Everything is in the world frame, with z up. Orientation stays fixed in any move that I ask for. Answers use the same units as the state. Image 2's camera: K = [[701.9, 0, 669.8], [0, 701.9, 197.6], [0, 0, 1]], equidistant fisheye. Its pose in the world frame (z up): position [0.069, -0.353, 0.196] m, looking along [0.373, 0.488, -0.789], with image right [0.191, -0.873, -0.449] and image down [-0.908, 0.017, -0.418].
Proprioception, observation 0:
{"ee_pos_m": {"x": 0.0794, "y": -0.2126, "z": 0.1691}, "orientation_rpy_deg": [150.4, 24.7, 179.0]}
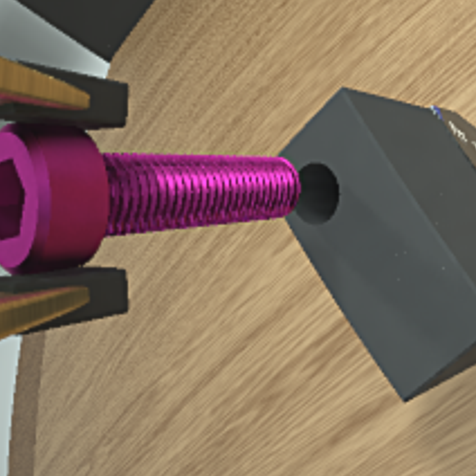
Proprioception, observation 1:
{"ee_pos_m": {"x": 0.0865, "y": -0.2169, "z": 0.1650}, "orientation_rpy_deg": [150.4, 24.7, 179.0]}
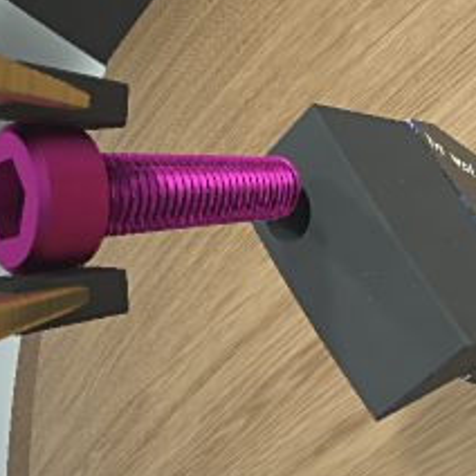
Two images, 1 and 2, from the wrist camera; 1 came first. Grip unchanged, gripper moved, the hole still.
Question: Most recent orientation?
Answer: [150.4, 24.7, 179.0]
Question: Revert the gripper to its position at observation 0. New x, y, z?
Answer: {"x": 0.0794, "y": -0.2126, "z": 0.1691}
